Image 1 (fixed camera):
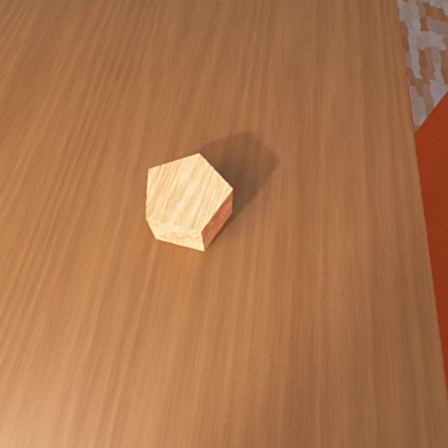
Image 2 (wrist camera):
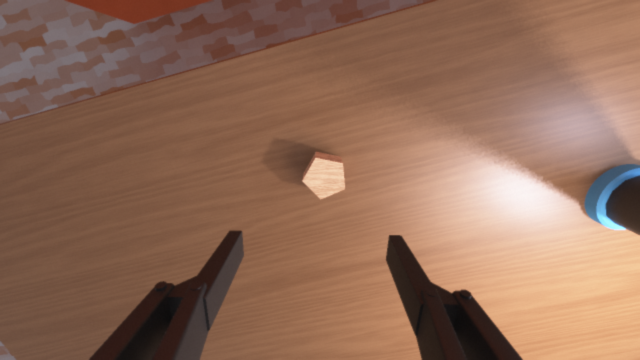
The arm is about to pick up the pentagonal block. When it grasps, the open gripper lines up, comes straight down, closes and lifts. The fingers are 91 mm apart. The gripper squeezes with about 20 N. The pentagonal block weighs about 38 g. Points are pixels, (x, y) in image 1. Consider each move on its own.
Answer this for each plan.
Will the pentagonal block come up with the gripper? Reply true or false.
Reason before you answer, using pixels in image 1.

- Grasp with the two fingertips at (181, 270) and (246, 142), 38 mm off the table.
Way in: clear.
Between the pads: nothing. They close 6 mm short of it.
Answer: false

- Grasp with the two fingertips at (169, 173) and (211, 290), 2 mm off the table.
Way in: clear.
The fingers overlap it by 30 mm from their tips.
Width at the pads: 51 mm
Once gripped, the pads press on it head-on.
Weight: about 38 g
Center of mass: (188, 203), 4 mm horizontally from the middle of where it's gripped
The pads can hold that.
Answer: true

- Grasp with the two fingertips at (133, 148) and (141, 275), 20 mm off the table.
Way in: clear.
The fingers overlap it by 13 mm from their tips.
They only catch its edge, so the first finger pushes it aside.
Answer: false

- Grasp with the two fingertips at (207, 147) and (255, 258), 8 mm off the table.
Way in: clear.
The fingers overlap it by 24 mm from their tips.
They meet a corner or a slope.
That's too steep for friction to hold.
Answer: false

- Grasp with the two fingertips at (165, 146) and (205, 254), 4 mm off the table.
Way in: clear.
The fingers overlap it by 28 mm from their tips.
Width at the pads: 51 mm
Once gripped, the pads press on it head-on.
Weight: about 38 g
Center of mass: (188, 203), 3 mm horizontally from the middle of where it's gripped
The pads can hold that.
Answer: true

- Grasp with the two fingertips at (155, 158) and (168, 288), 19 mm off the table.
Way in: clear.
The fingers overlap it by 13 mm from their tips.
Width at the pads: 41 mm
Once gripped, the pads press on it about 20° from head-on.
Weight: about 38 g
Center of mass: (188, 203), 18 mm horizontally from the middle of where it's gripped
The pads can hold that.
Answer: true
